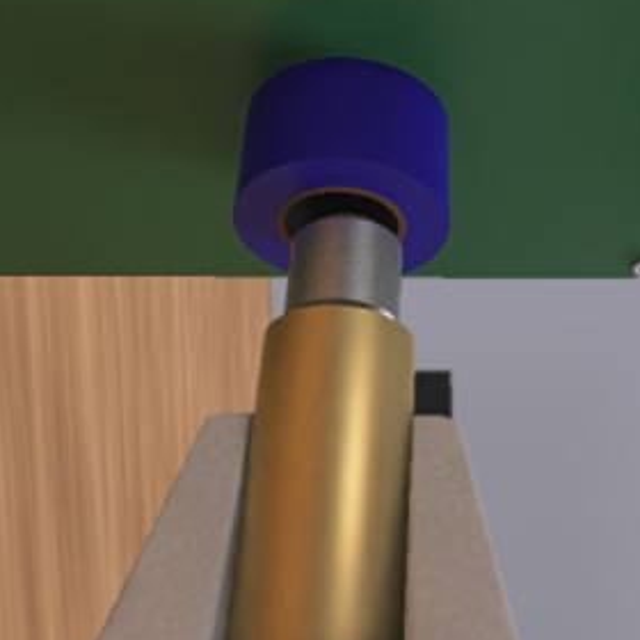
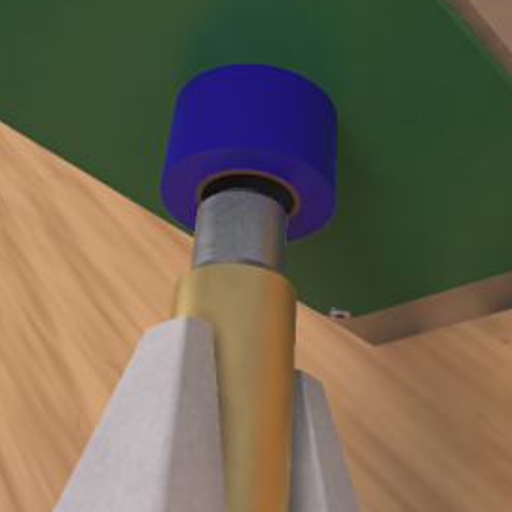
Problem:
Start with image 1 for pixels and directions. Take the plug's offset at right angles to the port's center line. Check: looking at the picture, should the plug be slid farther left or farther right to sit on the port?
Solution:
Farther left
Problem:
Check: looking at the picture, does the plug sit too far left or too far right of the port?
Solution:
Too far right
